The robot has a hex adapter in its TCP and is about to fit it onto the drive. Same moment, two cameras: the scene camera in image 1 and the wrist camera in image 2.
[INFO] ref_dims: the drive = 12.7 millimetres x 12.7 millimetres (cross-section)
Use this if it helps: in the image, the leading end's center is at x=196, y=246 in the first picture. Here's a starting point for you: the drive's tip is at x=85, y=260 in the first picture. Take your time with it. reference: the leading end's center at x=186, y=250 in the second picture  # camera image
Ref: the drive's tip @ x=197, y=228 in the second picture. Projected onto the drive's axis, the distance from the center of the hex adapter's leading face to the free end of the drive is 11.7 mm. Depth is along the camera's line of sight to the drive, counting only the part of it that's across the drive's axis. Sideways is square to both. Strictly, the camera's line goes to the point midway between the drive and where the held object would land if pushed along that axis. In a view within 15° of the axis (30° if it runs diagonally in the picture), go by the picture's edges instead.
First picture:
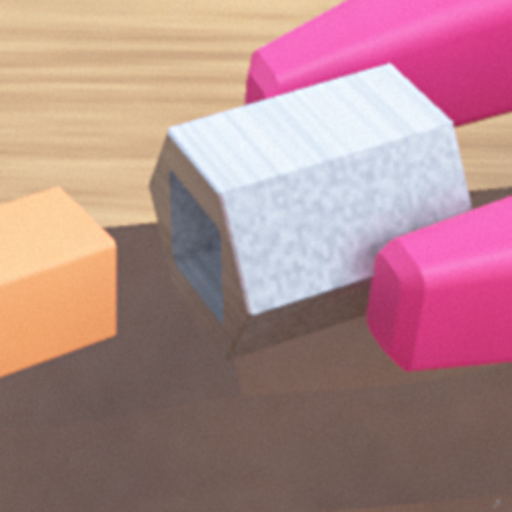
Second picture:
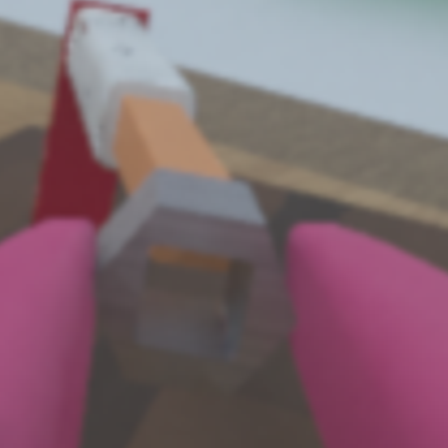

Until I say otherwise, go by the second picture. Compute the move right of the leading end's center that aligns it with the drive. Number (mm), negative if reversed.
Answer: 3.0
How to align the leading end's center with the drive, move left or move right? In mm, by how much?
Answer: right, 3.0 mm
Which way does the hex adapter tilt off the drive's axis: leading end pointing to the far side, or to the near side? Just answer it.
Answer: far side
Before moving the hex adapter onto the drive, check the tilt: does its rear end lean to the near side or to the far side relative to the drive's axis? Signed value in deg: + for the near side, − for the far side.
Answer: 8
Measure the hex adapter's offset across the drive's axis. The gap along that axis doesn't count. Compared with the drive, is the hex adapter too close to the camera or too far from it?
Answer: Too close
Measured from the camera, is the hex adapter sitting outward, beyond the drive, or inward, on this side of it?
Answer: Inward
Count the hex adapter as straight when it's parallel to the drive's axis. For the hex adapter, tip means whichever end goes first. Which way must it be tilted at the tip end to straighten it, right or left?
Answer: left
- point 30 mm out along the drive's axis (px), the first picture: x=315, y=182
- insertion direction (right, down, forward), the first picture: [-0.87, 0.29, -0.39]
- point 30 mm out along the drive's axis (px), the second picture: x=233, y=299
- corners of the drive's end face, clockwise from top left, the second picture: x=166, y=183, x=246, y=196, x=228, y=272, x=149, y=260
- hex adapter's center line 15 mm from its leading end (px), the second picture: x=190, y=277
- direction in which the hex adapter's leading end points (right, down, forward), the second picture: [0.07, -0.23, 0.97]
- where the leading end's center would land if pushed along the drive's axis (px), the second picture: x=175, y=225
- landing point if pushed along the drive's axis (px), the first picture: x=102, y=278
